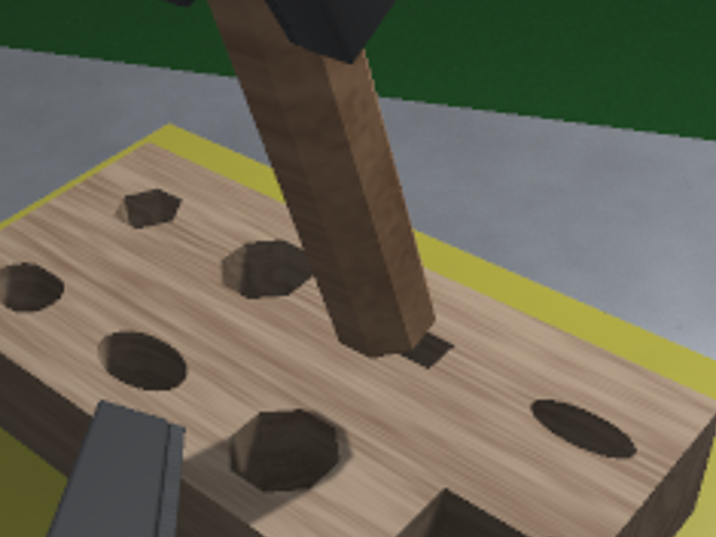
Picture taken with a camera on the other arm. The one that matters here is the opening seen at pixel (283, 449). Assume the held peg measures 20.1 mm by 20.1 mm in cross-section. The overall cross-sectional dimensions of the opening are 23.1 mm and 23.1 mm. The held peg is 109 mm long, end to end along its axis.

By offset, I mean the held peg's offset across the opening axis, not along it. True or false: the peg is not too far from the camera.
False
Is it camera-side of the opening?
No.
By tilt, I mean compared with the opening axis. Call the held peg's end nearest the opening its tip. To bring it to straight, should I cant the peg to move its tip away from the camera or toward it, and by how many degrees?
Tip toward the camera, 10°
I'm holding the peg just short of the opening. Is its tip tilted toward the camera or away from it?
Away from the camera.
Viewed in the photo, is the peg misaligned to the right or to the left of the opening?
Right
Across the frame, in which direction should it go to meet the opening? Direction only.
left
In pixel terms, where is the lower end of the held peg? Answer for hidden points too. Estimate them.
(385, 319)
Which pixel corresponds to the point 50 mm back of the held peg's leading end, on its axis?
(327, 141)
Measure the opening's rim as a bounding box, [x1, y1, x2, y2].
[229, 409, 339, 492]
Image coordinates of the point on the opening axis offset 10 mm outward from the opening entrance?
(280, 416)
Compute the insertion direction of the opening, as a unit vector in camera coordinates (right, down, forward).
[0.09, 0.76, 0.64]
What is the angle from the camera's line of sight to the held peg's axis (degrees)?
40°
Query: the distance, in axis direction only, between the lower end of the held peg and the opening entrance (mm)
24.5 mm
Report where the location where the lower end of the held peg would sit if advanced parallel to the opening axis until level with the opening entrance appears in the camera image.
(386, 403)
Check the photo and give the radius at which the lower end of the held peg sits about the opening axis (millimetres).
25.8 mm
